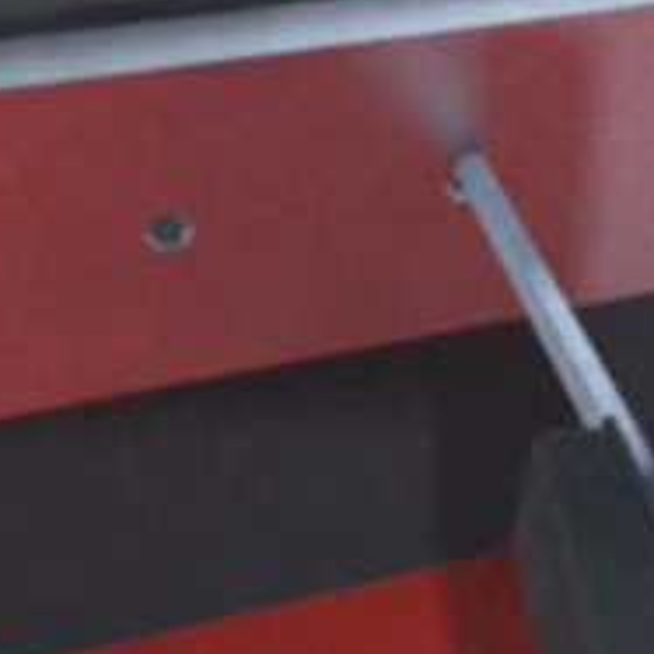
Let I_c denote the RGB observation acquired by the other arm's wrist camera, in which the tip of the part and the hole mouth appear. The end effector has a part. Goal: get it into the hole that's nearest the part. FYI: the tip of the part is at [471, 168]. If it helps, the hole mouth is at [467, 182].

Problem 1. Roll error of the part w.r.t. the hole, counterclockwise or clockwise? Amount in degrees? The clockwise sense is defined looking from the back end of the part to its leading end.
Hard to tell from this view: probably between 11 deg clockwise and 18 deg counterclockwise. A closer look or another angle would help.
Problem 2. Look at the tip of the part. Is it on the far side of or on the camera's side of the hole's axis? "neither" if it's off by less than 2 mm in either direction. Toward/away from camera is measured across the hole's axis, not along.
camera's side
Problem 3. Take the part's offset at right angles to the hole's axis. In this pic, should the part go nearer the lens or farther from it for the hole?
Farther
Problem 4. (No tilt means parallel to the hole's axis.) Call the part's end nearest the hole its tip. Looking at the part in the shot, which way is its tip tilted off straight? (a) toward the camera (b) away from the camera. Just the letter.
b
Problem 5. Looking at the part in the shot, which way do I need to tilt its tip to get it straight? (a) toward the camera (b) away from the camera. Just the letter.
a
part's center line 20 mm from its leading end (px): [534, 286]
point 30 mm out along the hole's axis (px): [568, 416]
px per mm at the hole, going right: 10.9
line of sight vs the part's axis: 31 deg
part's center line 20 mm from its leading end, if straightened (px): [535, 314]
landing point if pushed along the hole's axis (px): [467, 159]
